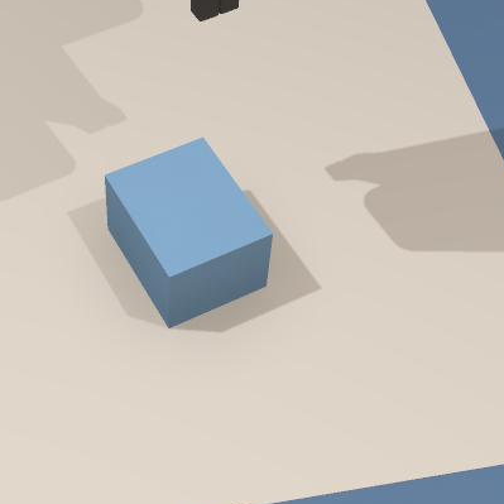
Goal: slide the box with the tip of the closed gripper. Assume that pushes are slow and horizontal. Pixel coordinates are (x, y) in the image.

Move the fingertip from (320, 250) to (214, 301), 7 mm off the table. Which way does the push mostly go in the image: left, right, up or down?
left

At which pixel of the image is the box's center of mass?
(186, 231)

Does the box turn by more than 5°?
Yes
